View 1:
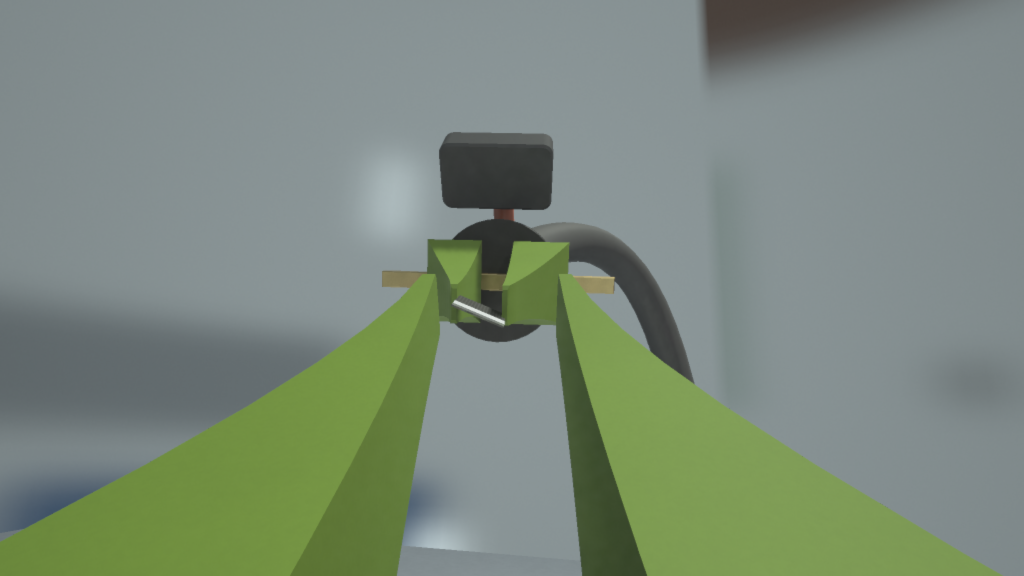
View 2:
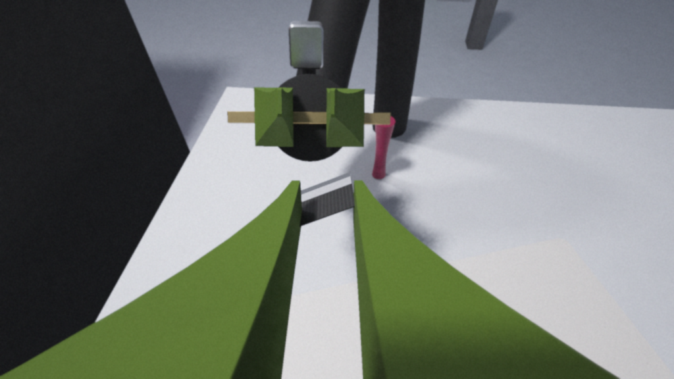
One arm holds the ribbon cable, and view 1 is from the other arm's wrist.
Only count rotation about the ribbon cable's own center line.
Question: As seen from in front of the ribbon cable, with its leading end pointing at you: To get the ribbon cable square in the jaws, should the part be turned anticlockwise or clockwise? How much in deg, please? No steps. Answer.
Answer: 22 degrees anticlockwise
